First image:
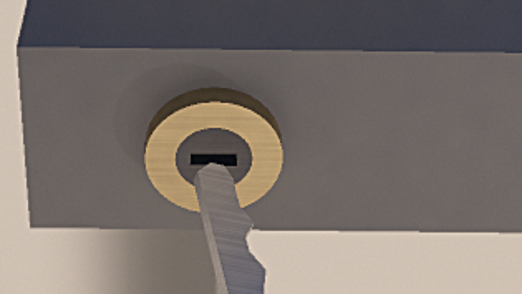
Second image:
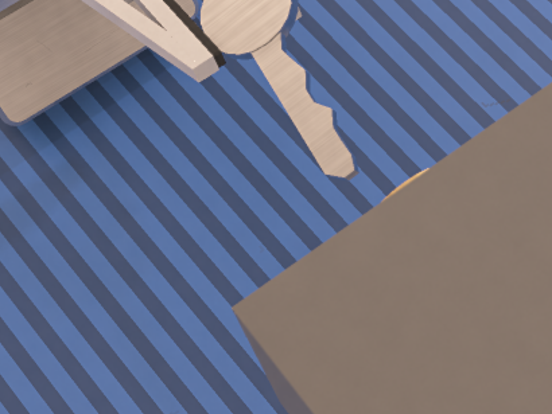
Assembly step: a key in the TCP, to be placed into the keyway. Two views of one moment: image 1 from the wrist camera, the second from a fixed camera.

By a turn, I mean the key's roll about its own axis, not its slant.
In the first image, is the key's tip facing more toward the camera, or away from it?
Away

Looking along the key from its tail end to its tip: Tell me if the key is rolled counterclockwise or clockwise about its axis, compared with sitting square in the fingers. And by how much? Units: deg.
Clockwise, 20°

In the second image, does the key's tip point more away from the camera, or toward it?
Toward
